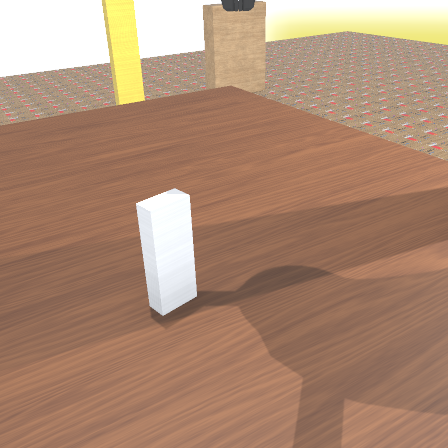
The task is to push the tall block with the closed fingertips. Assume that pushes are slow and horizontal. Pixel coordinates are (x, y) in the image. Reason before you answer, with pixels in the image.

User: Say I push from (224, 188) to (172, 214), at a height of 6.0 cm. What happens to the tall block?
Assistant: Center of mass: (168, 253)
The push is 6.0 cm up, and the edge of the base is 1.4 cm past the center of mass.
Tipping takes table friction over about 0.2, and most tables have more.
Answer: It starts to tip over.
